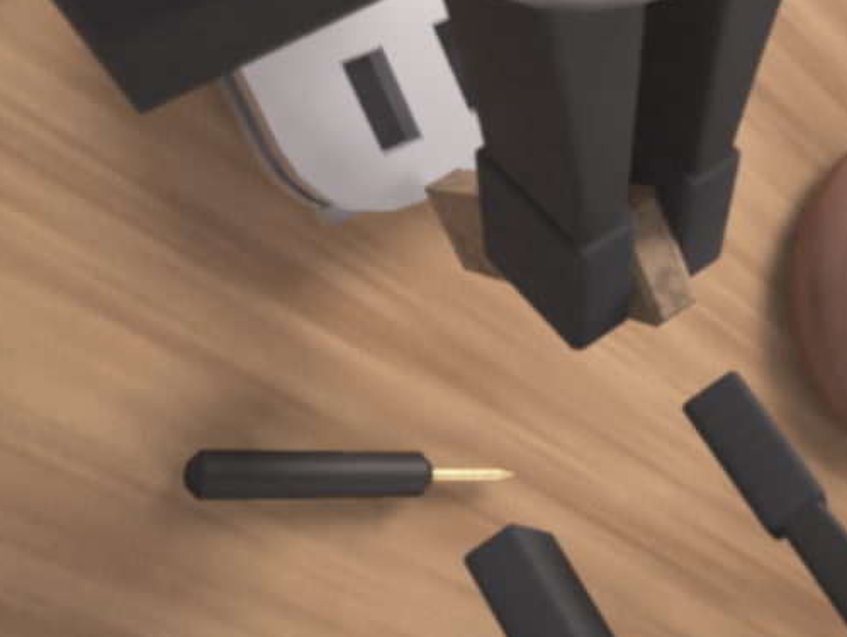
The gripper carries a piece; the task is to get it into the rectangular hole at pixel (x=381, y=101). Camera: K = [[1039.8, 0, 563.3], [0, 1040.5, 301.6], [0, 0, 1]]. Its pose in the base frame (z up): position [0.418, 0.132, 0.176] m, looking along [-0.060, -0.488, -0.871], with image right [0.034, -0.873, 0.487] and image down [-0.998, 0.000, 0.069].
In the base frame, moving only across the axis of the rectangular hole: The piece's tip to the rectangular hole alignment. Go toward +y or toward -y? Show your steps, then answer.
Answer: Move toward the bottom of the picture ≈ -20.0 mm, along [-0.98, -0.19, 0.00]
Move further from the camera ≈ -6.9 mm, along [0.19, -0.98, 0.00]
y: -20.0 × -0.19 + -6.9 × -0.98 = 10.6 mm
=> +y
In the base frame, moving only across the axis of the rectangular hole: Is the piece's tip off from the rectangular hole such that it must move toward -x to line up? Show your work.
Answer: Move toward the bottom of the picture ≈ -20.0 mm, along [-0.98, -0.19, 0.00]
Move further from the camera ≈ -6.9 mm, along [0.19, -0.98, 0.00]
x: -20.0 × -0.98 + -6.9 × 0.19 = 18.3 mm
=> No
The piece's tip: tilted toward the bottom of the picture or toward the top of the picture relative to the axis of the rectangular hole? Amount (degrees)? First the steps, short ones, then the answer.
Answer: Tip at [458, 219]
50 mm back along its center line: [626, 252]
If it were straight, that would be at [628, 219]
The difference has a component of 32.8 px toward the bottom of the picture
At about 8.49 px/mm, that's 32.8 / 8.49 = 3.9 mm
Its back end leans asin(3.9 / 50) = 4° that way, so its tip points toward the top of the picture
=> Up, 4 degrees
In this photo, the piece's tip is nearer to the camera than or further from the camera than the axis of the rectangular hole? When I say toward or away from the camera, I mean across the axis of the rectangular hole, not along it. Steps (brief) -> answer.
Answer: Tip at [458, 219], rectangular hole at [381, 101]
Gap along the axis ≈ 7.5 mm
Pushed straight in, it lands at [440, 219]
Its miss has a component of 39.8 px further from the camera
Scale that way ≈ 5.79 px/mm
Offset = 39.8 / 5.79 = 6.9 mm
=> Further
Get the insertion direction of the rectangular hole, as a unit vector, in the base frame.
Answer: [0.00, 0.00, -1.00]
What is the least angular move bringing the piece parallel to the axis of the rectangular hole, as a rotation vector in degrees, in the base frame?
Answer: [0, 5, 0]
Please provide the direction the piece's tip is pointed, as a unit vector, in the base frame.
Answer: [0.08, 0.00, -1.00]
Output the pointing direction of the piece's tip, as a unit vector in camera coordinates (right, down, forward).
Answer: [-0.48, -0.15, 0.86]
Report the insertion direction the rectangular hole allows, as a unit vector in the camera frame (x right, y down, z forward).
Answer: [-0.49, -0.07, 0.87]
